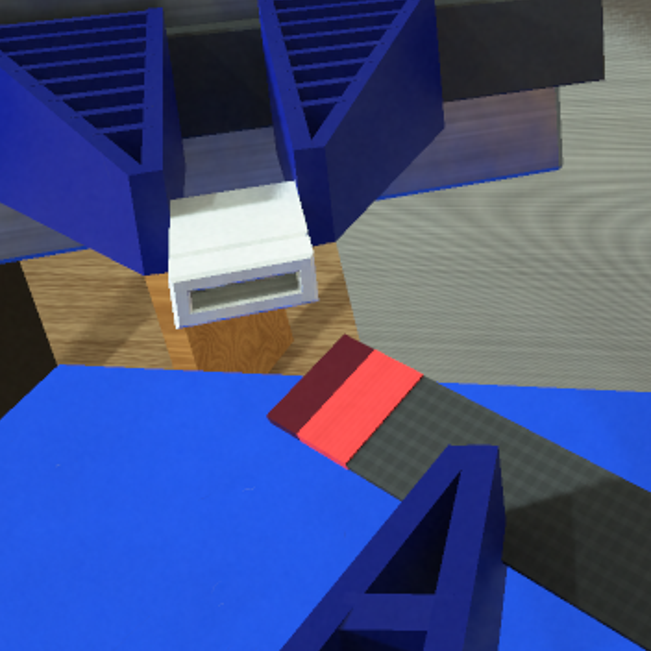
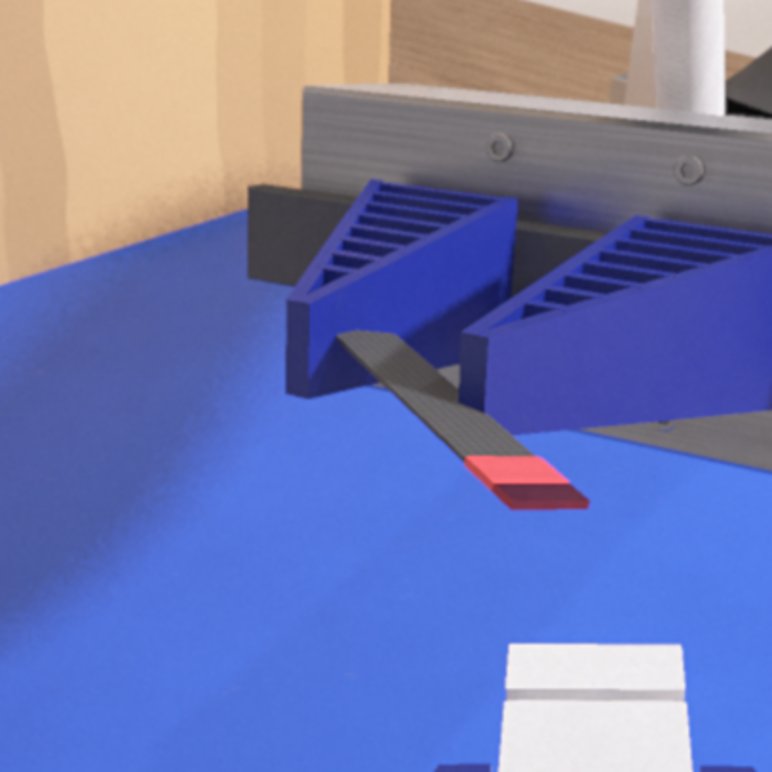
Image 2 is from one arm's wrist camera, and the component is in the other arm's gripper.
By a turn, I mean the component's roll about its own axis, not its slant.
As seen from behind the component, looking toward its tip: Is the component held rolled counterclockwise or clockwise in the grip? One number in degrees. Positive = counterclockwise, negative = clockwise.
19
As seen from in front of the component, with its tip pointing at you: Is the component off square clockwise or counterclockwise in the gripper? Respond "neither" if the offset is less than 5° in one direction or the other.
Clockwise
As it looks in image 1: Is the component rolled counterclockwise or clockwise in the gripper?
Counterclockwise
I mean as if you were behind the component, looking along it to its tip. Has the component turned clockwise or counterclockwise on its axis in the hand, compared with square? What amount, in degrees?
19° counterclockwise
